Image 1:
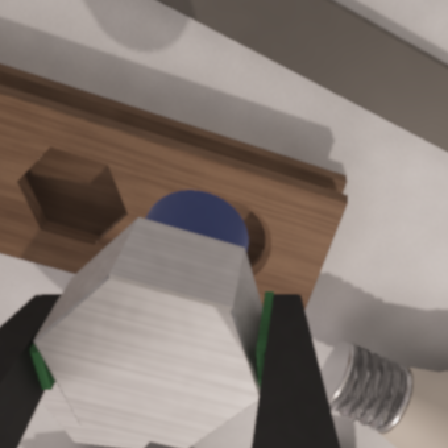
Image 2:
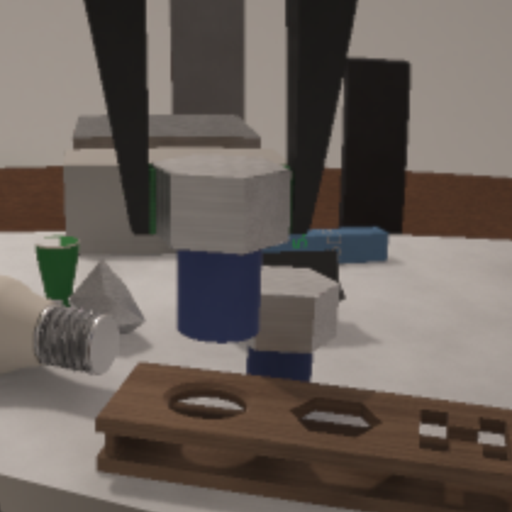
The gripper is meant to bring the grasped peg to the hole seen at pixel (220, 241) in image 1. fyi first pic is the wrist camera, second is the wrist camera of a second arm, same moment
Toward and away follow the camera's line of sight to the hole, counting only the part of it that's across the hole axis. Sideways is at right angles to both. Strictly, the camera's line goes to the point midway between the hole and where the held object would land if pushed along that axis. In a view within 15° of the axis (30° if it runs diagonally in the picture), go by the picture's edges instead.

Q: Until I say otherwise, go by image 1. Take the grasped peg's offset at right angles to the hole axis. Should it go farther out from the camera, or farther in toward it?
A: Farther out from the camera, 18 mm.
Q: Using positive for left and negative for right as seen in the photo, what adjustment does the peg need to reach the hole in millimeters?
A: -7 mm
